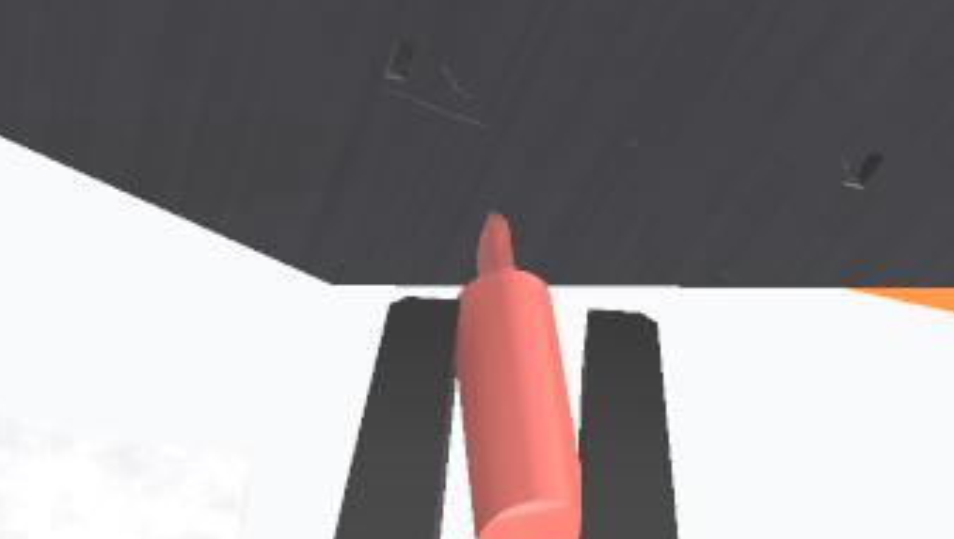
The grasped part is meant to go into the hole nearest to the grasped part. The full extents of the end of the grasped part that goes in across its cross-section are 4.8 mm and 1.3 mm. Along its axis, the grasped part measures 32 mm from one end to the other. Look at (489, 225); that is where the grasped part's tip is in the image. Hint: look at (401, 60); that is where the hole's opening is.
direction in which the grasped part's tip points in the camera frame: [-0.12, -0.64, 0.76]
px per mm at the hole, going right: 11.9
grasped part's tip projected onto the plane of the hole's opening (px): (500, 117)
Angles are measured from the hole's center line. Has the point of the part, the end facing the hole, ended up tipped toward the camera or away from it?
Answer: Away from it
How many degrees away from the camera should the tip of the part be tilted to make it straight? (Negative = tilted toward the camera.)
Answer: -14°
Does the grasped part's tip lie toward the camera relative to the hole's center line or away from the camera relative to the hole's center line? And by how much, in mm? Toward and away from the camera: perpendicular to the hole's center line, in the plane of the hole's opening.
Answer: 6.4 mm away
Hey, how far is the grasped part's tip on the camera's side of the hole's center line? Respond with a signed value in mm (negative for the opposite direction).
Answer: -6.4
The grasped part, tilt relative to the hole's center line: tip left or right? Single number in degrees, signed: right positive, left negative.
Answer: -9
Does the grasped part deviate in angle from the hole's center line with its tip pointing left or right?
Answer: left
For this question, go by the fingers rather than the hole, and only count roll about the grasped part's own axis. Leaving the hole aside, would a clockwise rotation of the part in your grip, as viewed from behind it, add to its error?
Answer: Yes
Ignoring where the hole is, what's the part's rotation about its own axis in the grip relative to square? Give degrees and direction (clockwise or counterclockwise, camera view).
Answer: 15° clockwise
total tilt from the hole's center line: 17°
